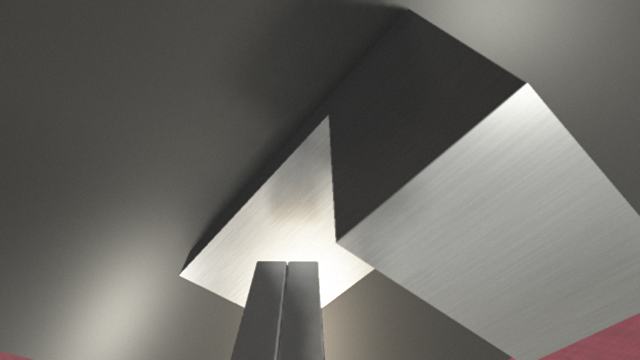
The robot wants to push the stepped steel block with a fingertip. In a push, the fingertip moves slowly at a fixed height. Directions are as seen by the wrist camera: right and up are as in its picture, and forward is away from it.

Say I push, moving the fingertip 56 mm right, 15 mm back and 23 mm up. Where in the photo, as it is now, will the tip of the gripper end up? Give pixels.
(480, 207)

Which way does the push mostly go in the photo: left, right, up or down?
right

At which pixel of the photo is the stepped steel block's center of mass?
(390, 196)

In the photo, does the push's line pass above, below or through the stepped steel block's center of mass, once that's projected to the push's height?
Below it

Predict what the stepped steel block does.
It slides, and turns counterclockwise by about 20° (seen from above).
